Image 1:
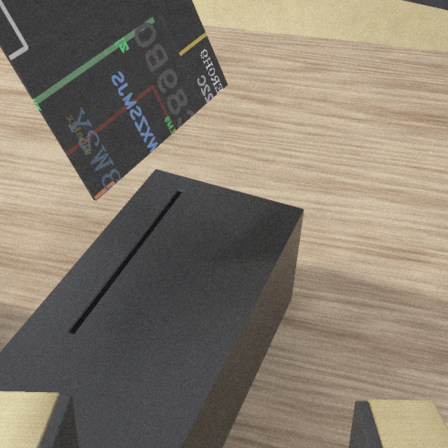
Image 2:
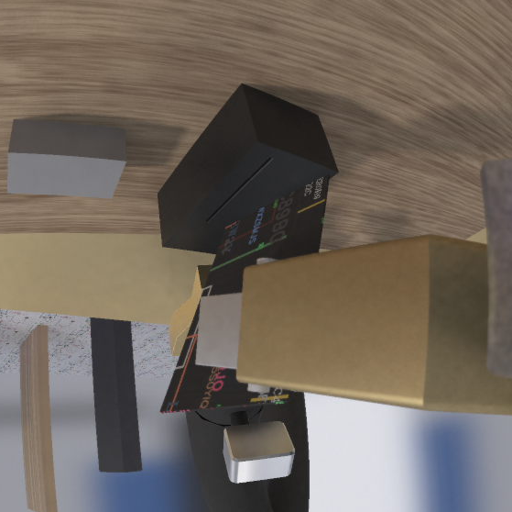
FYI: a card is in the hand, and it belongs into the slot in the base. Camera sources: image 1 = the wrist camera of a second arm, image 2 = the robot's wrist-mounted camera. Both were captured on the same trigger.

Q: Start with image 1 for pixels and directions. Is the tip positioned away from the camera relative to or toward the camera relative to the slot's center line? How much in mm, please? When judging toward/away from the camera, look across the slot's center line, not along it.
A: away, 19.8 mm
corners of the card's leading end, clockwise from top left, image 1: (98, 197), (222, 87), (225, 87), (100, 197)
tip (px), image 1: (167, 137)
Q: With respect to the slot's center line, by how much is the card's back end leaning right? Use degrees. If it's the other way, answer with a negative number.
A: -22
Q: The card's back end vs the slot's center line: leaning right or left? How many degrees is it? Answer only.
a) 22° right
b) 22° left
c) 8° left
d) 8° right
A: b
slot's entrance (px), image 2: (235, 192)
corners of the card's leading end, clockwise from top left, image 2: (228, 225), (325, 175), (326, 177), (229, 227)
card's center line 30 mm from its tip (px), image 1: (108, 21)
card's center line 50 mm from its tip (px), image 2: (244, 305)
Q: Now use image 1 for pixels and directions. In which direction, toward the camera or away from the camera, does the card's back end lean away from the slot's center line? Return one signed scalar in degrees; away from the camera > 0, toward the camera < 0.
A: 15
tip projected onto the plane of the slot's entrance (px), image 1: (171, 199)
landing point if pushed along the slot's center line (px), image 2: (263, 164)
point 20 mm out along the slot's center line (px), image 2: (242, 230)
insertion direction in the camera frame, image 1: [0.00, 0.71, 0.71]
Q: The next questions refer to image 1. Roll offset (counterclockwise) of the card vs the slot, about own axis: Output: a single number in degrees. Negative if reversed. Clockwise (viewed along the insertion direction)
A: -12
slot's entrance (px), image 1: (132, 253)
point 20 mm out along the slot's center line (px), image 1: (123, 188)
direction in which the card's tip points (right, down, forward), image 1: [0.40, 0.77, 0.50]
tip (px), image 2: (273, 203)
